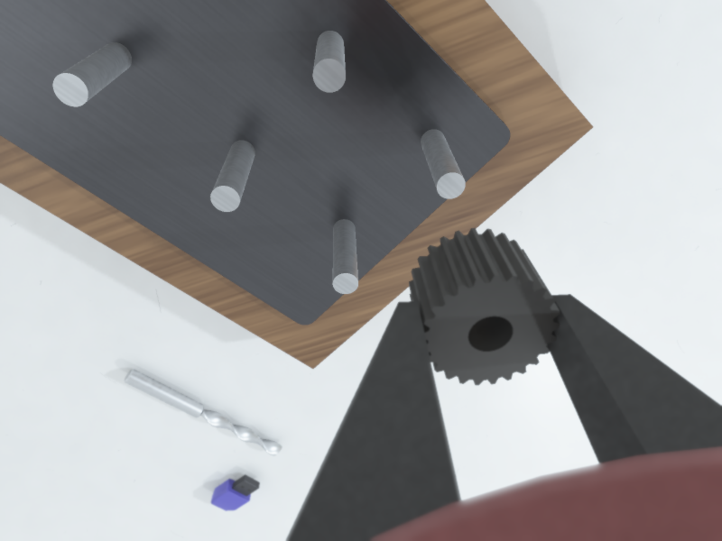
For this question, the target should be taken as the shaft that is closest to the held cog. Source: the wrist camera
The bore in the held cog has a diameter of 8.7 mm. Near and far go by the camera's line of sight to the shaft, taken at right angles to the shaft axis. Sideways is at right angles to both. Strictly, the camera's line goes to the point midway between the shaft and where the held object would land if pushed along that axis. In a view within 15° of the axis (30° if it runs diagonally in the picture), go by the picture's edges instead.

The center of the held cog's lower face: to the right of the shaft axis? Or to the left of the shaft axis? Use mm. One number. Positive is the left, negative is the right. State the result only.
+4.1
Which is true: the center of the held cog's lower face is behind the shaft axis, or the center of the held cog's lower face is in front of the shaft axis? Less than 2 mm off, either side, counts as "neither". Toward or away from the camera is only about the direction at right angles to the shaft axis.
neither
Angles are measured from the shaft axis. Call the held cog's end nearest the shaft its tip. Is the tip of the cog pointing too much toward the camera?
No
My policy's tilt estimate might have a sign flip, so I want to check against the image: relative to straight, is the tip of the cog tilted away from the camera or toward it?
The tip is tilted away from the camera.
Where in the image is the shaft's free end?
[450, 185]
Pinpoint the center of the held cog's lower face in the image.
[469, 282]
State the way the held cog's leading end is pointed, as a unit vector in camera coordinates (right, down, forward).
[-0.06, -0.54, 0.84]
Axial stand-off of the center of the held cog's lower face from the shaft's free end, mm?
43.1 mm
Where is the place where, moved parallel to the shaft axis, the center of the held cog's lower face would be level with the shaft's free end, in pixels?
[438, 194]
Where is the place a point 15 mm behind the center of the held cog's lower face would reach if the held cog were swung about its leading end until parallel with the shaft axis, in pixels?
[484, 326]
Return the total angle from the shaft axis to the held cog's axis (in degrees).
2°
